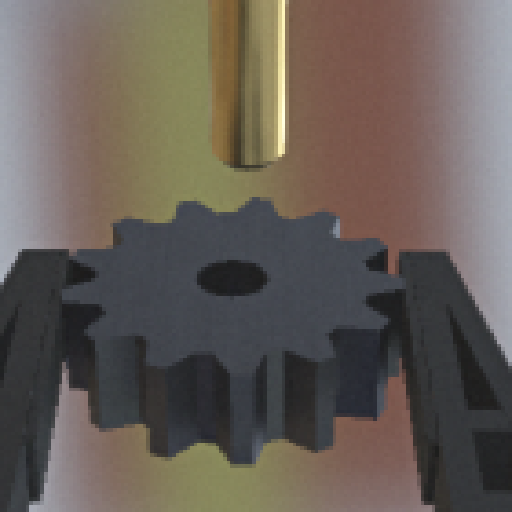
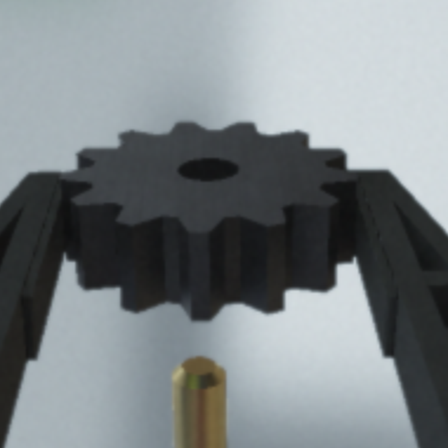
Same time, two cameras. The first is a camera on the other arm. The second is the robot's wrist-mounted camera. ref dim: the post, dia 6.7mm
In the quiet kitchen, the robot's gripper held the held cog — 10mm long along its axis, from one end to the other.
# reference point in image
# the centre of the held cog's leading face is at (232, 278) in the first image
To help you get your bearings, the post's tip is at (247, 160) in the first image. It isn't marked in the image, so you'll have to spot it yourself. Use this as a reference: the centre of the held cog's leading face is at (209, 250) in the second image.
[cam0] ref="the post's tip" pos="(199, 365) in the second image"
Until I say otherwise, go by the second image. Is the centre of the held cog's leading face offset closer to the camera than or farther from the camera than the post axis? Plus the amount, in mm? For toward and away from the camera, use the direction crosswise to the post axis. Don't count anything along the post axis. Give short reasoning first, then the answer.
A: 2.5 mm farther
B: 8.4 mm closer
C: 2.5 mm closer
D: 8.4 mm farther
The second image: leading end at (209, 250), post at (199, 365)
The first image: leading end at (232, 278), post at (247, 160)
Let g be the gap along the axis, d the offset away from the second image's camera, and s the offset to the right in the second image
s ≈ 1.5 mm
In the second image it looks 13.4 mm out along the axis: 0.85 g + 0.53 d = 13.4
In the first image it looks 11.5 mm out along the axis: 0.89 g - 0.46 d = 11.5
Solving: g = 14.2 mm, d = 2.5 mm
=> A
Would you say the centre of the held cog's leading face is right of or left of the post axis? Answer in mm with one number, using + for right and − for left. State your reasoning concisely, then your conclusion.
Leading end at (209, 250), post at (199, 365)
Gap along the axis ≈ 14.2 mm
Pushed straight on, it lands at (211, 354)
Its miss has a component of 12.5 px right
Scale that way ≈ 8.19 px/mm
Offset = 12.5 / 8.19 = 1.5 mm
=> 1.5
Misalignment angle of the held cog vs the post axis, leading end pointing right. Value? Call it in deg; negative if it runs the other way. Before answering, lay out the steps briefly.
Leading end at (209, 250)
10 mm back along its center line: (208, 171)
If it were straight, that would be at (208, 171)
The difference has a component of 0.6 px left
At about 8.78 px/mm, that's 0.6 / 8.78 = 0.1 mm
Its tail end leans asin(0.1 / 10) = 1° that way, so its leading end points right
=> 1
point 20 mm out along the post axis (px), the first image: (247, 341)
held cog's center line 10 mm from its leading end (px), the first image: (233, 362)
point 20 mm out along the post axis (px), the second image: (196, 214)
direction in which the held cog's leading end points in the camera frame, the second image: [0.03, 0.90, 0.43]
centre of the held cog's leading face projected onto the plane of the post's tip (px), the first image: (231, 148)
